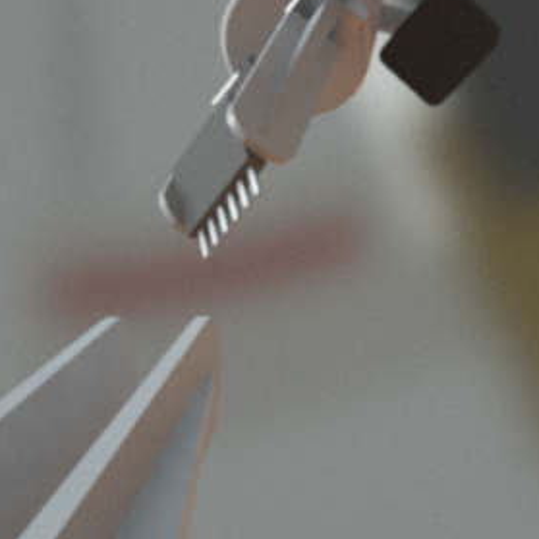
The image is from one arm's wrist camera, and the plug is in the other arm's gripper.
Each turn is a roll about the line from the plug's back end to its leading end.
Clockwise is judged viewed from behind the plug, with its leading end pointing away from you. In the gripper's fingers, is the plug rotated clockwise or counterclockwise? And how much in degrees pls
clockwise, 3°
